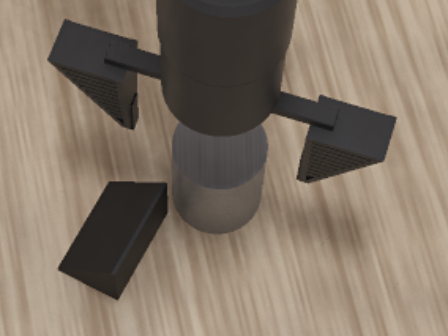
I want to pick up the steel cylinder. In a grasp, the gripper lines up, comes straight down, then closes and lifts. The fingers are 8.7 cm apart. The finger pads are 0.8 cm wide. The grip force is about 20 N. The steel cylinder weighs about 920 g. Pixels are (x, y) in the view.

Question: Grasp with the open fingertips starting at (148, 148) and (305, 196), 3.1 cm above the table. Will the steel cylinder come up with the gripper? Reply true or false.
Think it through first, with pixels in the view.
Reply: Way in: clear.
The fingers overlap it by 3.3 cm from their tips.
Width at the pads: 4.8 cm
Once gripped, the pads press on it head-on.
Weight: about 920 g
Center of mass: (218, 169), 0.0 cm horizontally from the middle of where it's gripped
The pads can hold that.
Answer: true
